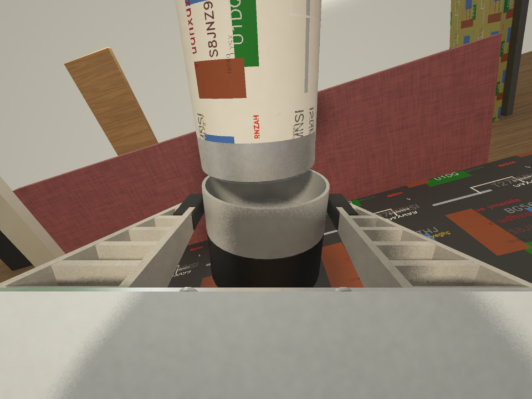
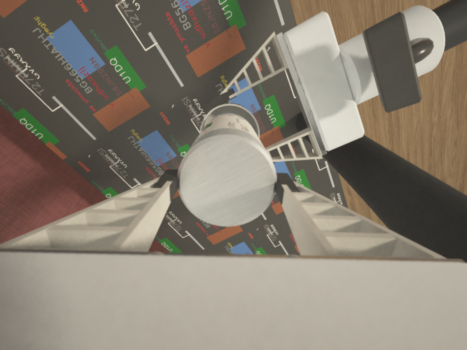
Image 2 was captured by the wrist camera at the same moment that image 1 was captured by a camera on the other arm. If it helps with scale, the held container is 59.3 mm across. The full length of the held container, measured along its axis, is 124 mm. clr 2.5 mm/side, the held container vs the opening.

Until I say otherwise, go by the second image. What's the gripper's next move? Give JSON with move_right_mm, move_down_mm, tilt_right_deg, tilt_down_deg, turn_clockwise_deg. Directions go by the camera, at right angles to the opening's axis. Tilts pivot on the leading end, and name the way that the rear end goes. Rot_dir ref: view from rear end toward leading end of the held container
{"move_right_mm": 1.1, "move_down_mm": -4.9, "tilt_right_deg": -2, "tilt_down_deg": -2, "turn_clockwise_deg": 0}
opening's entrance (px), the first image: (265, 180)
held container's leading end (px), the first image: (258, 164)
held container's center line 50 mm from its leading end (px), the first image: (252, 58)
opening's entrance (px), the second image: (229, 135)
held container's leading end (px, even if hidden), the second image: (228, 140)
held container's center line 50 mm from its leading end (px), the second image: (228, 152)
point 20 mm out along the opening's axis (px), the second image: (229, 138)
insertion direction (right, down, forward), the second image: [0.02, -0.33, 0.94]
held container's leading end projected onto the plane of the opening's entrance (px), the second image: (228, 139)
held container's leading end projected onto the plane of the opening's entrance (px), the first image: (258, 178)
